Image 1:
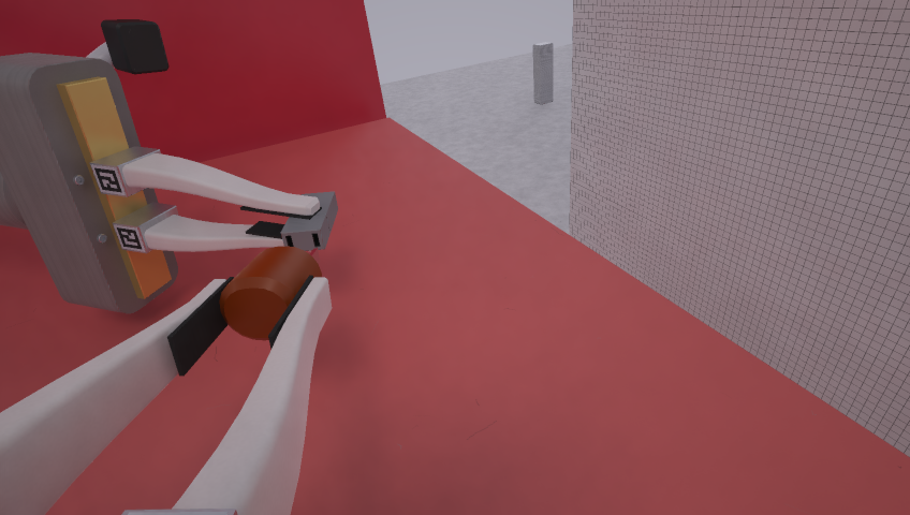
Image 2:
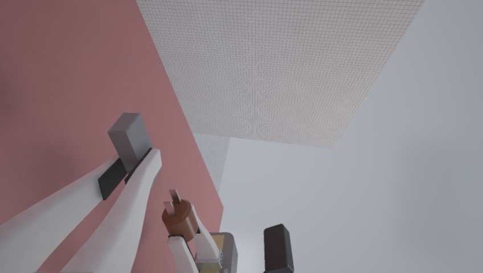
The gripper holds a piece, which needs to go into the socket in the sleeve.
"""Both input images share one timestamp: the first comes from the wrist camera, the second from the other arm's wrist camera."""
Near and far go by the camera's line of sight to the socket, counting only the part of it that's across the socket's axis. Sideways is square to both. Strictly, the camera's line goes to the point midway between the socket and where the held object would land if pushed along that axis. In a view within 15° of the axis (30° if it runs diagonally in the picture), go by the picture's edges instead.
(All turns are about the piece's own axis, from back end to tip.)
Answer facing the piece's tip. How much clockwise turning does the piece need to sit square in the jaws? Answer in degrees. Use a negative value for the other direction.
-2.6
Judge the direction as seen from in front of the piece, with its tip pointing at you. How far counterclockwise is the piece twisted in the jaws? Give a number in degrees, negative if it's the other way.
-2.6
